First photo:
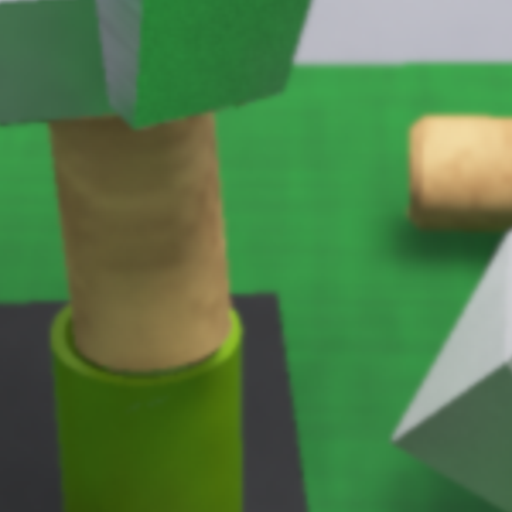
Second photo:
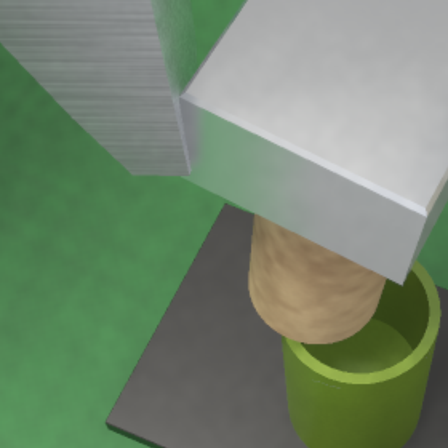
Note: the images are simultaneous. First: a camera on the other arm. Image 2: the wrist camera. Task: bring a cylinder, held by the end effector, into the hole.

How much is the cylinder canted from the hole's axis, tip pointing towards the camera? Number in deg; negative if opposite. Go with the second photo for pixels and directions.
1
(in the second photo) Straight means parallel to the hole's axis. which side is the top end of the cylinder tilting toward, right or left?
right
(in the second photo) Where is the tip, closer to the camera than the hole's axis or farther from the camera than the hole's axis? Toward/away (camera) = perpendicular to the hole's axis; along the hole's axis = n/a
farther
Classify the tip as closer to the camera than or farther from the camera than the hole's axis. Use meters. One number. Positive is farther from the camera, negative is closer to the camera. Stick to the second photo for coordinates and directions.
0.0017
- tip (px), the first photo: (154, 345)
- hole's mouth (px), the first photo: (145, 330)
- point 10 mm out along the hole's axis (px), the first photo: (142, 263)
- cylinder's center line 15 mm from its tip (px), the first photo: (142, 235)
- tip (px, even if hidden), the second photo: (313, 290)
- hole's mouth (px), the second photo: (359, 309)
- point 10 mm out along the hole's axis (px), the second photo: (361, 276)
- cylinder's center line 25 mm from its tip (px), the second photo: (333, 194)
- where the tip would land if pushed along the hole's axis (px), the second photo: (313, 298)
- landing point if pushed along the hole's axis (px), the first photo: (155, 361)
